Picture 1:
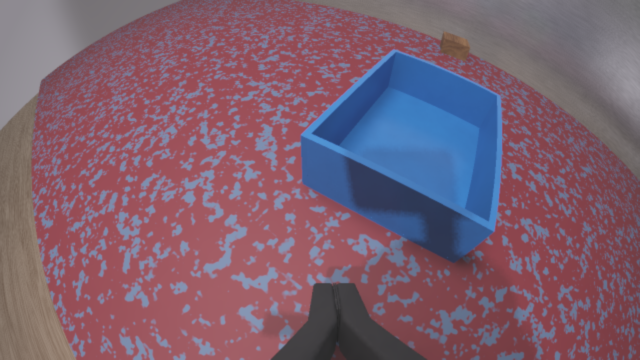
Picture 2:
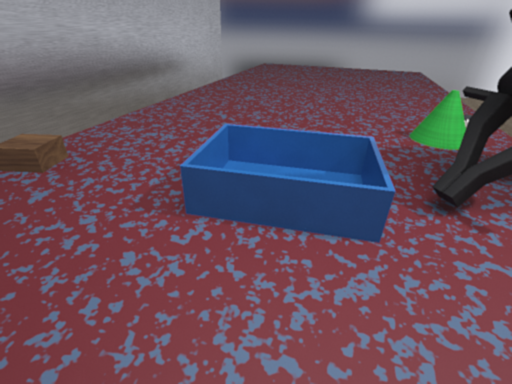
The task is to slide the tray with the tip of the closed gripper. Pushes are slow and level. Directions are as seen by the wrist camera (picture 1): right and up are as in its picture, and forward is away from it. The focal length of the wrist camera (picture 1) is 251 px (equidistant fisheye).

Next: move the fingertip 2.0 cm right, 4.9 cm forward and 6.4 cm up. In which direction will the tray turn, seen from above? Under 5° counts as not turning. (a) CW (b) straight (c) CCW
a
